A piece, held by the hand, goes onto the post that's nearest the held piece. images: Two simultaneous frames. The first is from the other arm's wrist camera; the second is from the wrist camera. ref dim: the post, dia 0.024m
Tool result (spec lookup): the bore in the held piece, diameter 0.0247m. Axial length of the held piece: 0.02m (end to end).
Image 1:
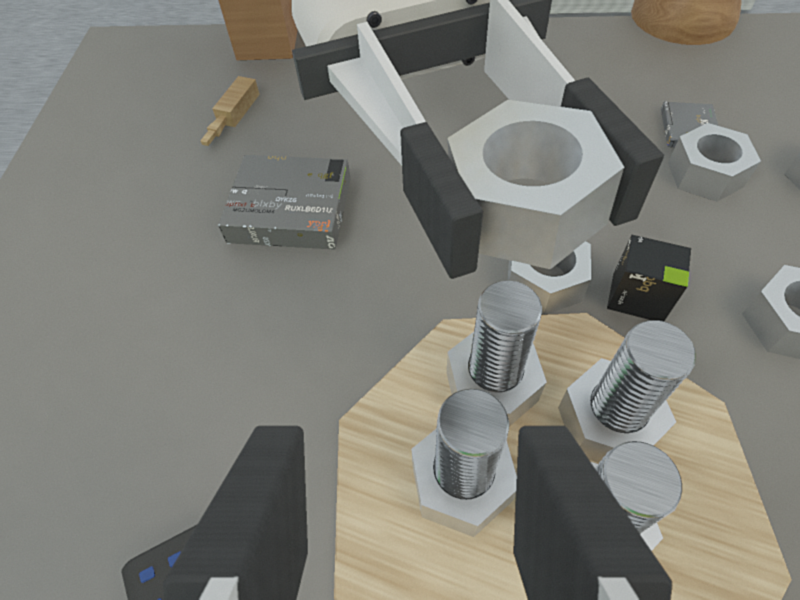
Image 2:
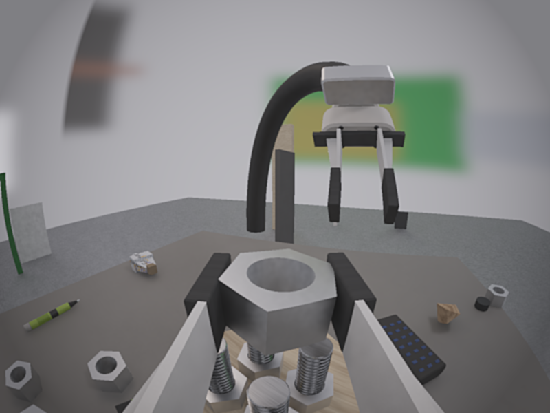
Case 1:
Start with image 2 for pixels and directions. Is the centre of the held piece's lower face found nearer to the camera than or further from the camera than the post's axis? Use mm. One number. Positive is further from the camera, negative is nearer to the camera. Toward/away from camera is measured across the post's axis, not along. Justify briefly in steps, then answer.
Image 2: leading end at (277, 315), post at (268, 390)
Image 1: leading end at (525, 209), post at (510, 305)
Let g be the gap along the axis, d the offset away from image 2's camera, and s the offset to the right in image 2
s ≈ 4.6 mm
In image 2 it looks 30.9 mm out along the axis: 0.51 g + 0.86 d - 0.03 s = 30.9
In image 1 it looks 27.1 mm out along the axis: 0.56 g - 0.65 d - 0.51 s = 27.1
Solving: g = 56.0 mm, d = 2.9 mm
Answer: 2.9
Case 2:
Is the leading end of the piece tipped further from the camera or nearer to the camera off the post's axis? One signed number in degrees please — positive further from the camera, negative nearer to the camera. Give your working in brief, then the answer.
Leading end at (277, 315)
20 mm back along its center line: (281, 273)
If it were straight, that would be at (278, 272)
The difference has a component of 1.1 px nearer to the camera
At about 1.28 px/mm, that's 1.1 / 1.28 = 0.9 mm
Its tail end leans asin(0.9 / 20) = 3° that way, so its leading end points further from the camera
Answer: 3
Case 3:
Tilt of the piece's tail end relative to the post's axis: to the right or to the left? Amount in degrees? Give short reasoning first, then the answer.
Leading end at (277, 315)
20 mm back along its center line: (281, 273)
If it were straight, that would be at (278, 272)
The difference has a component of 2.7 px to the right
At about 2.78 px/mm, that's 2.7 / 2.78 = 1.0 mm
Its tail end leans asin(1.0 / 20) = 3° that way, so its leading end points to the left
Answer: right, 3°
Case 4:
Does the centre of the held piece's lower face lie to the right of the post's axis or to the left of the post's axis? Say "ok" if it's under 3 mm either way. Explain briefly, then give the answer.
Leading end at (277, 315), post at (268, 390)
Gap along the axis ≈ 55.5 mm
Pushed straight on, it lands at (277, 386)
Its miss has a component of 8.5 px to the right
Scale that way ≈ 1.85 px/mm
Offset = 8.5 / 1.85 = 4.6 mm
Answer: right
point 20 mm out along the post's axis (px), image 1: (517, 272)
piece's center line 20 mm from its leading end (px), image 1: (531, 153)
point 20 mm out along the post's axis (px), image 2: (267, 371)
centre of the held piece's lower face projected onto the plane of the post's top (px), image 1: (502, 315)
